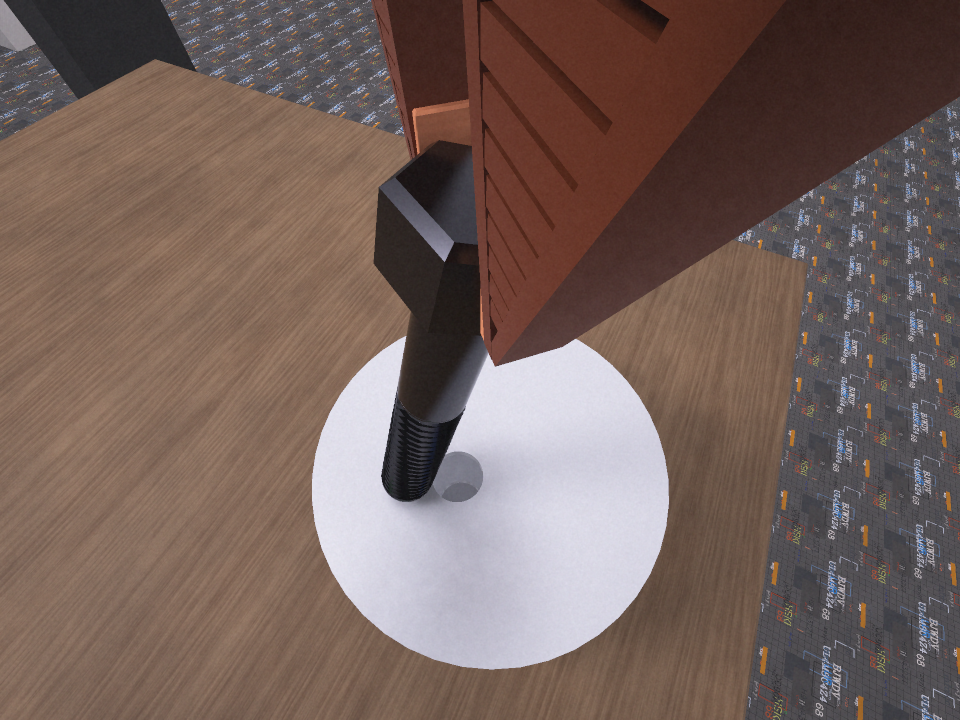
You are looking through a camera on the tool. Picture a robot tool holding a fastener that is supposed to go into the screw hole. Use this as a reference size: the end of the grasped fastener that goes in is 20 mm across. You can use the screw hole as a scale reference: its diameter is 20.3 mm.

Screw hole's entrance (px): (457, 475)
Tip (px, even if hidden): (407, 477)
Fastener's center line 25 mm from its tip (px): (415, 450)
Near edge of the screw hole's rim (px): (465, 500)
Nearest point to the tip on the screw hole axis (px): (457, 473)
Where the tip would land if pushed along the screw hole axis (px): (408, 480)
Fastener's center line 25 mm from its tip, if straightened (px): (396, 455)

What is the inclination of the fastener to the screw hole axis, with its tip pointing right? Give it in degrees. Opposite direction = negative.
-14.6

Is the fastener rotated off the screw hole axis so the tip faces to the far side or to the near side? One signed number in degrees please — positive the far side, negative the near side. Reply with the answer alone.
-0.3

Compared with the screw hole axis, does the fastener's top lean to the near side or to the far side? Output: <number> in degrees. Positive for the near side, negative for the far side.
-0.3
